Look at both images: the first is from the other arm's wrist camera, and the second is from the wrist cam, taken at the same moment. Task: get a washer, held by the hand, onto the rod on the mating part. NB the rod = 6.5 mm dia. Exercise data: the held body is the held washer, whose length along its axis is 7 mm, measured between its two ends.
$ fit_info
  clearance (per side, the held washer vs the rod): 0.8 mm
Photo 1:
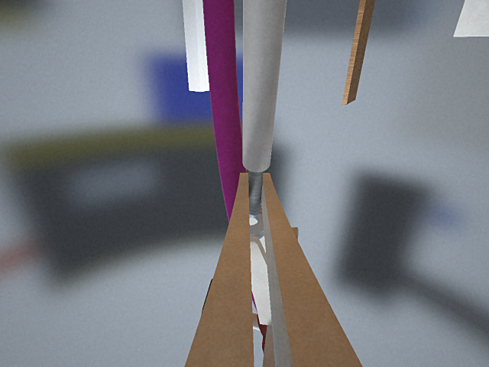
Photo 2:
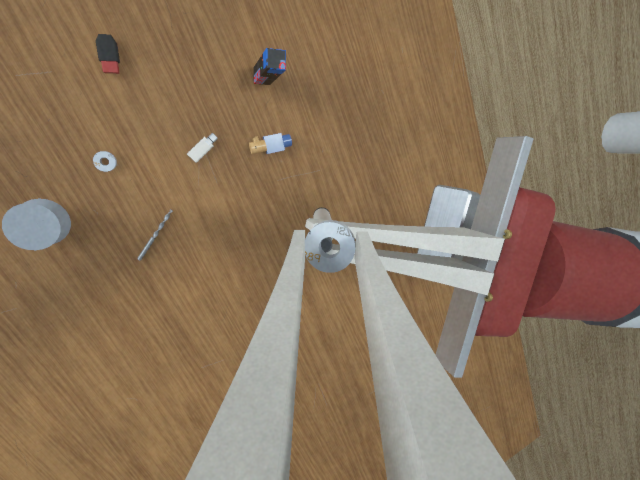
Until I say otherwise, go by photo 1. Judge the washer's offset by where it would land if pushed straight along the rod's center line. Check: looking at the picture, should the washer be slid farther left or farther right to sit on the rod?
Farther right
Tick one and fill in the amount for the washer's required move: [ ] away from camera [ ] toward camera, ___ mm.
Away from camera, 2 mm
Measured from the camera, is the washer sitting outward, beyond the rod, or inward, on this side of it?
Inward
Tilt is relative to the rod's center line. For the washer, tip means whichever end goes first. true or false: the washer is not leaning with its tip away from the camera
true
